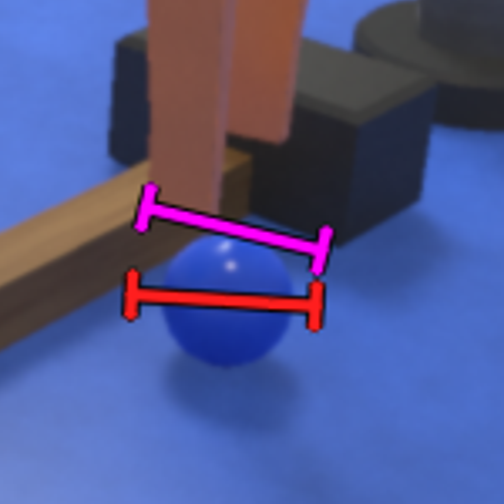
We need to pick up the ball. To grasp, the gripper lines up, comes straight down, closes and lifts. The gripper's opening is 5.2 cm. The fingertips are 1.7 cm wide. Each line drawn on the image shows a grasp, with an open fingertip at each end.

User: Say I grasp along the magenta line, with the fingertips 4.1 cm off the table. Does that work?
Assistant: No
